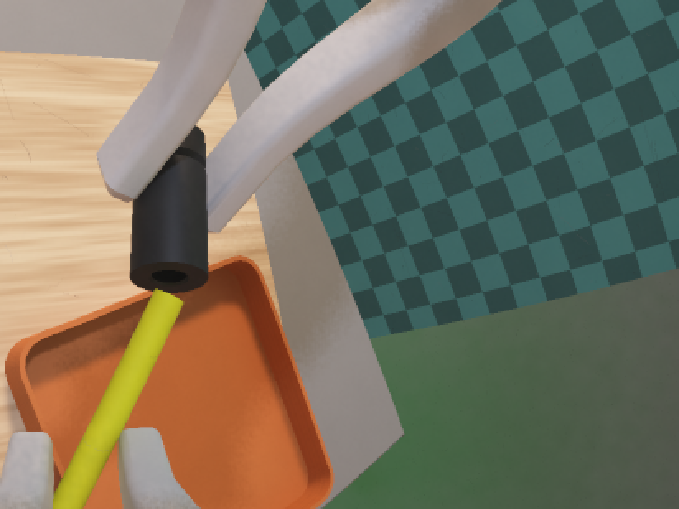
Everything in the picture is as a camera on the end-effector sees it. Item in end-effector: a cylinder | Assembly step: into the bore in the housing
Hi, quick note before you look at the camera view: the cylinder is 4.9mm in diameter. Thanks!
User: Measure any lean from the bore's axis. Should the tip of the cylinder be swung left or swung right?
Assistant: It should be swung left.

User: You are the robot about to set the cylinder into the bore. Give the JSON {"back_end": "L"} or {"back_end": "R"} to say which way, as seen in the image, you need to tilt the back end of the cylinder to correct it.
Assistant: {"back_end": "R"}

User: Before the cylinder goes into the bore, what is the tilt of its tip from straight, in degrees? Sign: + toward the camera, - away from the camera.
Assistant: +12°
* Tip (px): [169, 296]
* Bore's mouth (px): [168, 278]
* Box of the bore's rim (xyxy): [151, 271, 186, 284]
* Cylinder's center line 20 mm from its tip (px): [111, 415]
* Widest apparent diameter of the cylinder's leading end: 32 px
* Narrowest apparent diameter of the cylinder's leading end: 5 px
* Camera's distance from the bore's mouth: 10.6 cm
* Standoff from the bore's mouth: 3.7 mm
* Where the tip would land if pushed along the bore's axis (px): [169, 274]
